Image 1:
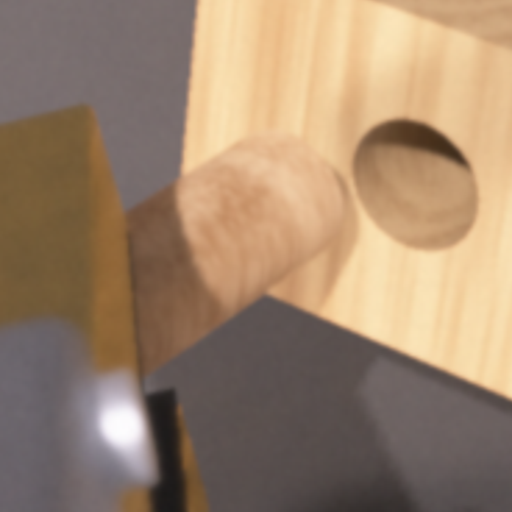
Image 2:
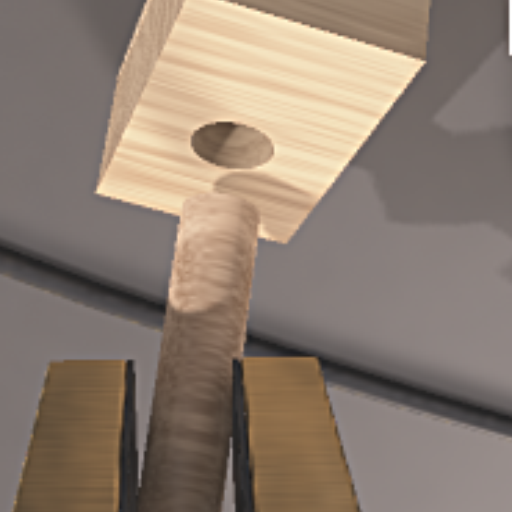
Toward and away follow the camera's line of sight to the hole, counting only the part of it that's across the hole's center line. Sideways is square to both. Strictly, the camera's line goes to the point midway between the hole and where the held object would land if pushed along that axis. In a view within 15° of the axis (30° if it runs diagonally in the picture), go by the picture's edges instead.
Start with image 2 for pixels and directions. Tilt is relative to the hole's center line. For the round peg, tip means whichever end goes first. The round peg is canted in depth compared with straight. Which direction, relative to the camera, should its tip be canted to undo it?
Away from the camera

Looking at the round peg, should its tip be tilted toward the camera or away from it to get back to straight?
away

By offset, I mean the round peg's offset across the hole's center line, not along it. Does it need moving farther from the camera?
No.

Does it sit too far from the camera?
Yes.

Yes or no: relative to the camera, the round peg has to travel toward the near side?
Yes
